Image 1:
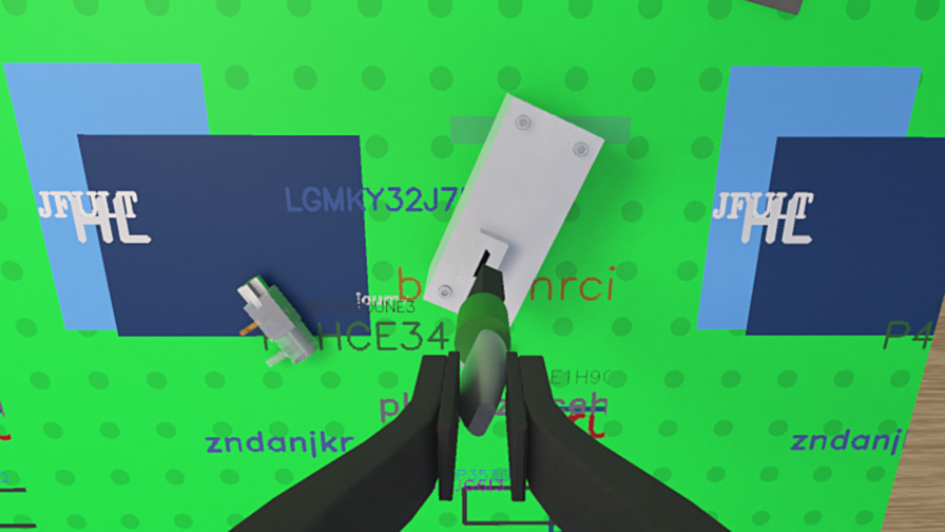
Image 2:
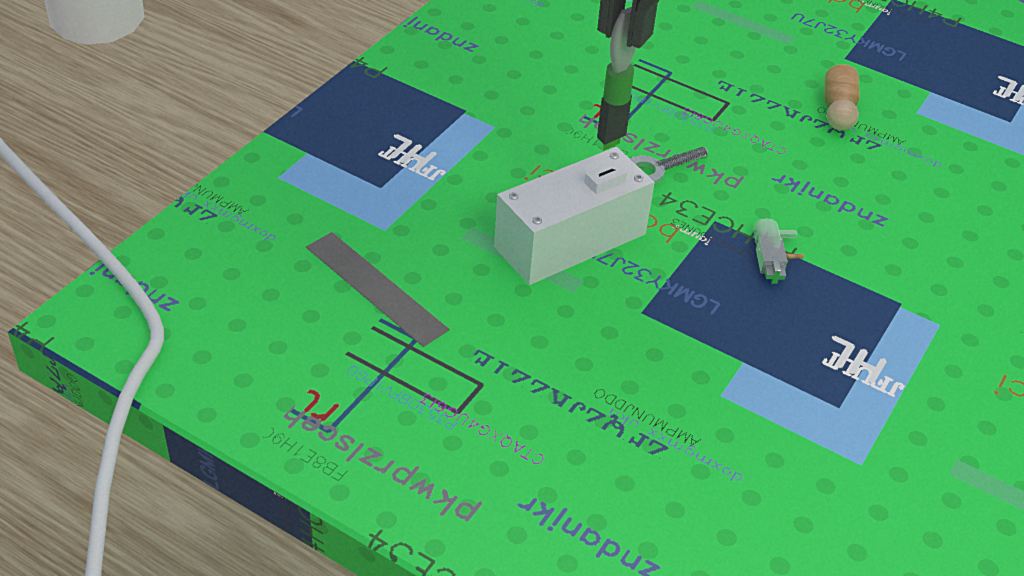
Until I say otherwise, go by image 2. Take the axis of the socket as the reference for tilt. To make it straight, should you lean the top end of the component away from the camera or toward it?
away

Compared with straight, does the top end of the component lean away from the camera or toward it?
toward

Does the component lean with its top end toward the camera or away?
toward
